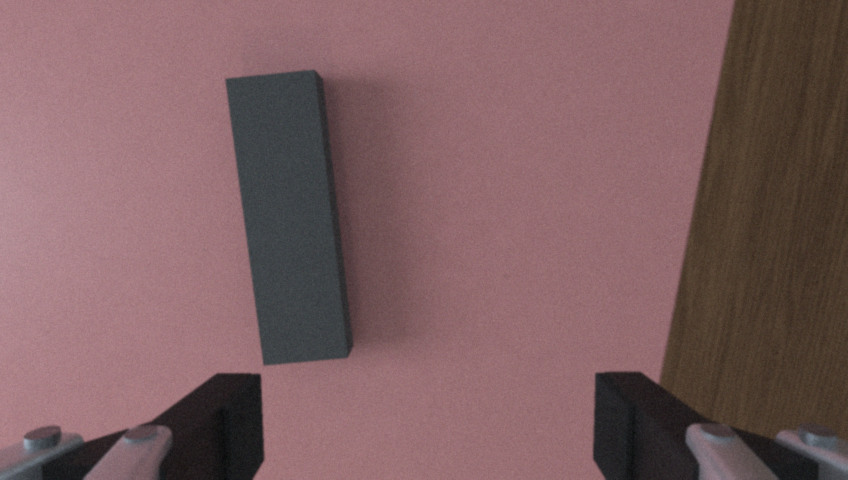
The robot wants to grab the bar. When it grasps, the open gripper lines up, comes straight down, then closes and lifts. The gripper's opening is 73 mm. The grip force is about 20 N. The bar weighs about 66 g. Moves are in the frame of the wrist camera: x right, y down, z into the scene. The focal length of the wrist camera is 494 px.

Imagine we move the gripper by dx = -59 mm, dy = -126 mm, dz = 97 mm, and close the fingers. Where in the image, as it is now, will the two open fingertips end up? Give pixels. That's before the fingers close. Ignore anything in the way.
[197, 32] and [372, 31]

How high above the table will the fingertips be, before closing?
10 mm

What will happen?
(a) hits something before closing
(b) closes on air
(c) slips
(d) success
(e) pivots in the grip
b
